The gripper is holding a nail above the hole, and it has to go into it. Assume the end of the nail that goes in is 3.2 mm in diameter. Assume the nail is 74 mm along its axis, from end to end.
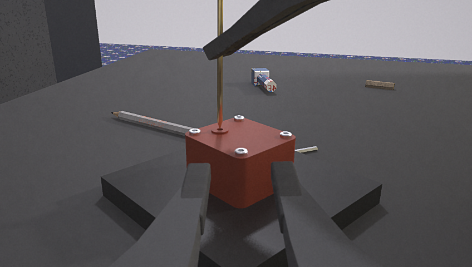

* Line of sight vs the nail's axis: 72.0 degrees
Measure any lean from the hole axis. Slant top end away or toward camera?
toward
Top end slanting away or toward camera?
away
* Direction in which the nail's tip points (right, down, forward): [-0.02, 0.95, 0.32]
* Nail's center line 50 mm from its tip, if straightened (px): (219, 43)
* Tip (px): (219, 129)
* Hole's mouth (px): (219, 129)
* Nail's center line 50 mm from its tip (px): (220, 42)
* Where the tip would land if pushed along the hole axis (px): (219, 129)
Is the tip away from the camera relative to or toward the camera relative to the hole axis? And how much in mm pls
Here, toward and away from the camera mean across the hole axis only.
0 mm
